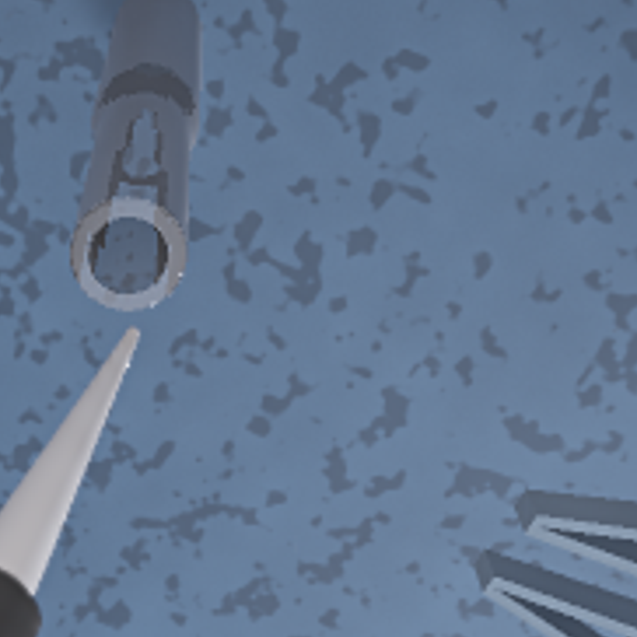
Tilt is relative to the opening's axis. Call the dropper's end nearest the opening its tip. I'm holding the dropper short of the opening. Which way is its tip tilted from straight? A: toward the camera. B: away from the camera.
A
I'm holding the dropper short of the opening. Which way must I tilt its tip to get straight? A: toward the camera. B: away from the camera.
B
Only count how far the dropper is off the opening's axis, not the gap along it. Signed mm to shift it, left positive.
2.0 mm
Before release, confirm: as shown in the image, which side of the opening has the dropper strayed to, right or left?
Right
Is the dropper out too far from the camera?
Yes
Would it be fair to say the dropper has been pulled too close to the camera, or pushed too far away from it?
pushed
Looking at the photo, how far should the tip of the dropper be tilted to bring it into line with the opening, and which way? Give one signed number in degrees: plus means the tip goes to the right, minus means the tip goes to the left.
-14°
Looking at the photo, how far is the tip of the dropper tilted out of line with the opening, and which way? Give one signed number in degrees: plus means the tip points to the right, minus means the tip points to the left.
14°
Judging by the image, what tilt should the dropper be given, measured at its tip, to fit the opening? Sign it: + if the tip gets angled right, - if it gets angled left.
-14°
